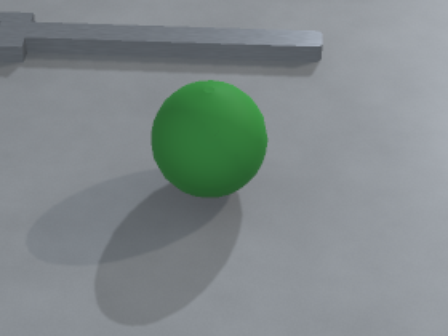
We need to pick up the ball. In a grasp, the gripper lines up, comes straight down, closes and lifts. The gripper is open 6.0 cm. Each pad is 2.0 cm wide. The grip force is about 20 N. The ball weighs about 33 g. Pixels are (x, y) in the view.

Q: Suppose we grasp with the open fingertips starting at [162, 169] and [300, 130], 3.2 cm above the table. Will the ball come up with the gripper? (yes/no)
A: no
